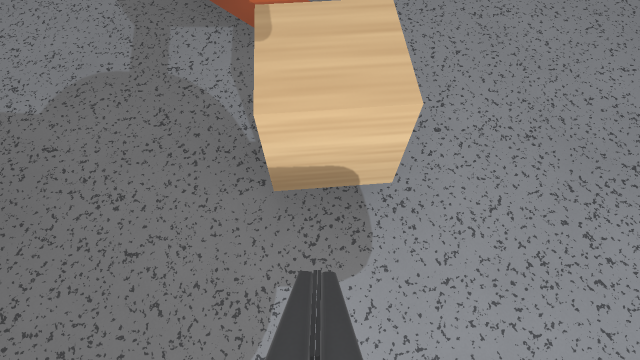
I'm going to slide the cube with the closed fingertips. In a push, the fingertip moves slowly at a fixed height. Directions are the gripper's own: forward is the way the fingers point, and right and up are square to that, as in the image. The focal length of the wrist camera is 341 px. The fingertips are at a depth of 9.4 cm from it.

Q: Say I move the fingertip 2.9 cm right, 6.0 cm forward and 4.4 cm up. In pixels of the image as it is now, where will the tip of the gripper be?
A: (399, 81)

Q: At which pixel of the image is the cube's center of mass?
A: (329, 101)

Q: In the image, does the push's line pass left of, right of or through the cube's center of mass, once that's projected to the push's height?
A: Right of it

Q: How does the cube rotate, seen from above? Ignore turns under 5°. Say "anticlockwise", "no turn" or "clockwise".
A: anticlockwise
